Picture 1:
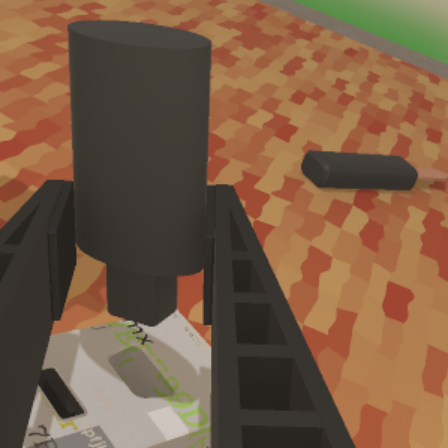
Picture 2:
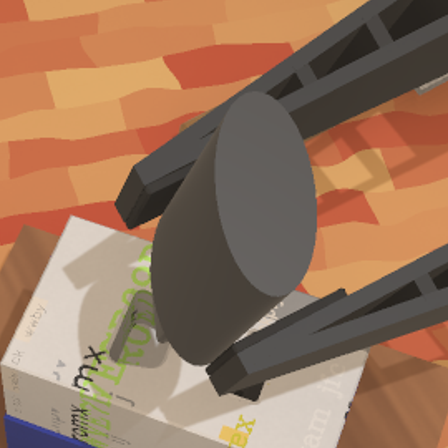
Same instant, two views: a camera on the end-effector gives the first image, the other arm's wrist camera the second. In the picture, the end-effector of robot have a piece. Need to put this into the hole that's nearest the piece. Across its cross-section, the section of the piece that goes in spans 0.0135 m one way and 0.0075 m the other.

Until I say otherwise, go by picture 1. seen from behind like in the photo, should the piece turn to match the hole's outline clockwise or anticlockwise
clockwise
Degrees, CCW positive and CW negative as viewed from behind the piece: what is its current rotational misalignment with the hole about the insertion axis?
28°
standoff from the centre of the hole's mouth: 15.3 mm
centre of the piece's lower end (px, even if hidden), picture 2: (174, 302)
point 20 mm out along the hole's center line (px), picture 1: (170, 293)
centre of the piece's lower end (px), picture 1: (138, 310)
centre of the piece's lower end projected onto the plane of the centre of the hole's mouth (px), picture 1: (116, 370)
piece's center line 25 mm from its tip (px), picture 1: (138, 196)
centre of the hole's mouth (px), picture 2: (146, 329)
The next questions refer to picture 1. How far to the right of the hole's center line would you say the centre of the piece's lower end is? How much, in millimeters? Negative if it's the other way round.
-4.5
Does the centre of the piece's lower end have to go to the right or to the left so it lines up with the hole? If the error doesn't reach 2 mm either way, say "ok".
right
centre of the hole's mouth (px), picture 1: (140, 371)
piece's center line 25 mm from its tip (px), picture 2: (209, 260)
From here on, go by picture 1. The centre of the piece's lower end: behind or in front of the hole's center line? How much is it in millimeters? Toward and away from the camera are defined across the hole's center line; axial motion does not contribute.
2.5 mm in front
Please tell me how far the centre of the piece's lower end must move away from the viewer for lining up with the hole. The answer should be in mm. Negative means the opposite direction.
2.5
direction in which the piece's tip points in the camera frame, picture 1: [-0.03, 0.92, 0.39]
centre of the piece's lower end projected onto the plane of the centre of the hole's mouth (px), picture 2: (169, 345)
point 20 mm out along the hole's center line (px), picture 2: (151, 270)
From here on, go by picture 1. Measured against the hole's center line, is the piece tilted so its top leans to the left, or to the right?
left
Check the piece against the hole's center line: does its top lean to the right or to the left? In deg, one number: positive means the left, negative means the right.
17
